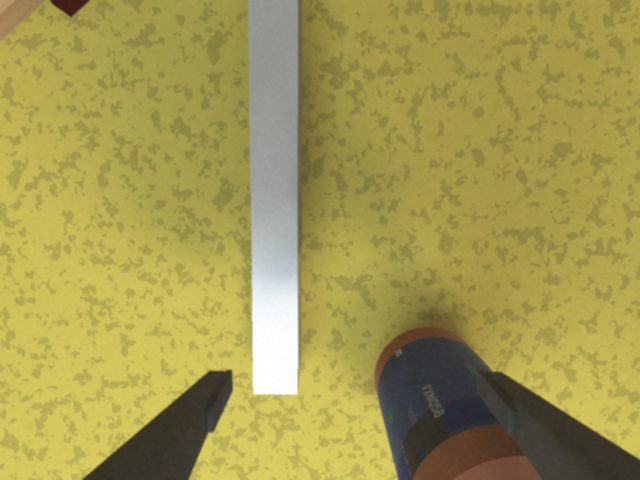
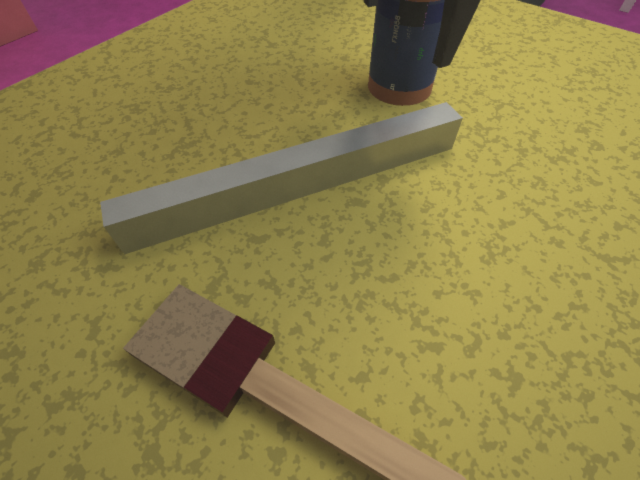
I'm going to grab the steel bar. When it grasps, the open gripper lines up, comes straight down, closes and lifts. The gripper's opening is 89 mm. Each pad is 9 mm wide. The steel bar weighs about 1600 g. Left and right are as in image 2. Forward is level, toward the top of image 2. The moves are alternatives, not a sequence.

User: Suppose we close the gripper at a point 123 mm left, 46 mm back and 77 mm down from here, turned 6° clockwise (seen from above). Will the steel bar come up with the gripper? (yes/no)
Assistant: no

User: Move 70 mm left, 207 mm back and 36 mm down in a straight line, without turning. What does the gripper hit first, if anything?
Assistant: Nothing

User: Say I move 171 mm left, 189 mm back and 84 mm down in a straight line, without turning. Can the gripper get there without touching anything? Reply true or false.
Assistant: false

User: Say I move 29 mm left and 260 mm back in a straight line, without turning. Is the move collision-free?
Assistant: Yes.

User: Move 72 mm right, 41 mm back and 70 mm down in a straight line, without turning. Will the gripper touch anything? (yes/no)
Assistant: yes
